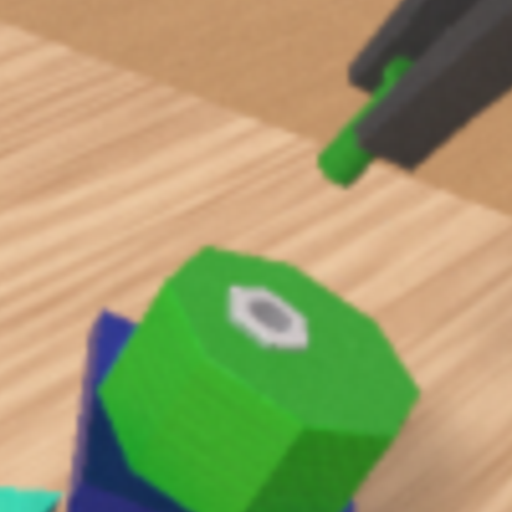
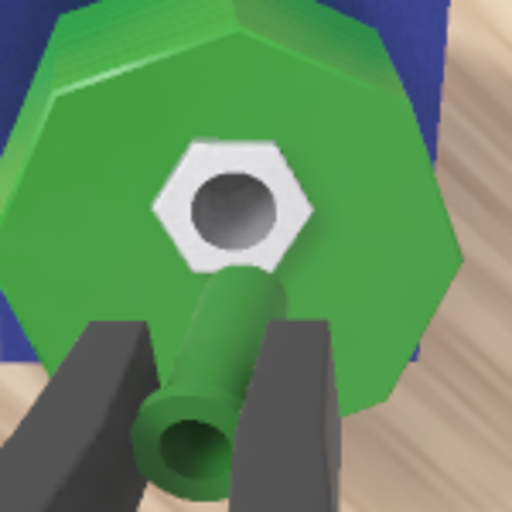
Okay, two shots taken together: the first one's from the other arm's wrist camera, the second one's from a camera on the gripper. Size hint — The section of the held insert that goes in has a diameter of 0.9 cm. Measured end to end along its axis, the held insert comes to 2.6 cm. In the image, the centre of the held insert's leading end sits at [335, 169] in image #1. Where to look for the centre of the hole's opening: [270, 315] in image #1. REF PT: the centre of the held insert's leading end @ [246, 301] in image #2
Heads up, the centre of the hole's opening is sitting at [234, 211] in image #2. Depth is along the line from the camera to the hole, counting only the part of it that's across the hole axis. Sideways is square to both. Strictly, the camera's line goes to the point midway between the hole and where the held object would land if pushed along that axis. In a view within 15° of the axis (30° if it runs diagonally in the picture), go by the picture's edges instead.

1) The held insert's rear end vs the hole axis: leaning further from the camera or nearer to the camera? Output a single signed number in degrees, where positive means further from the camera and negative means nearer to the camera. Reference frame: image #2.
3.8
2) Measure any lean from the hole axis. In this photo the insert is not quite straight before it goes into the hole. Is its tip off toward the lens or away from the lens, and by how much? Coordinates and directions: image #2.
Toward the lens, 3.8°
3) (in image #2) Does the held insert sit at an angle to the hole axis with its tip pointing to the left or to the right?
right
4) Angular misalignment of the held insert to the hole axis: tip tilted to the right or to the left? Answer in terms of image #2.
right
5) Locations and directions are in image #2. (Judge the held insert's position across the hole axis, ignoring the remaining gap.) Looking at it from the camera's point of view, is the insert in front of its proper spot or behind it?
front
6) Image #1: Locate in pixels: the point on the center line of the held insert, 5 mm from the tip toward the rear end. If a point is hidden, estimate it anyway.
[350, 153]
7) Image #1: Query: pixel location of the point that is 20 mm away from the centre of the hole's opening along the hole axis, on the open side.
[318, 239]
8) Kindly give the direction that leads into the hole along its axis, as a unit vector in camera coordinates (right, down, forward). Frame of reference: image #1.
[-0.45, 0.82, 0.36]
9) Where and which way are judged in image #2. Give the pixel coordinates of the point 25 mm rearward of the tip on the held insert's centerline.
[197, 444]
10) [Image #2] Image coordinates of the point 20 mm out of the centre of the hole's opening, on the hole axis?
[245, 281]
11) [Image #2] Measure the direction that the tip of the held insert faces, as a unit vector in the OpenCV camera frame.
[0.04, -0.58, 0.82]
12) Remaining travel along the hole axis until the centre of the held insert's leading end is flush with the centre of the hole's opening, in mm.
36 mm
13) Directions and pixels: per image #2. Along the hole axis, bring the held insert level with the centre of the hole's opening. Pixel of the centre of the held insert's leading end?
[225, 173]
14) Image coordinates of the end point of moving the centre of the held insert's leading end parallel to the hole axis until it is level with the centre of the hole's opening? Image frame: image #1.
[248, 308]
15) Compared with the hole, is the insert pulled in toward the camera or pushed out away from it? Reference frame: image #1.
Pulled in
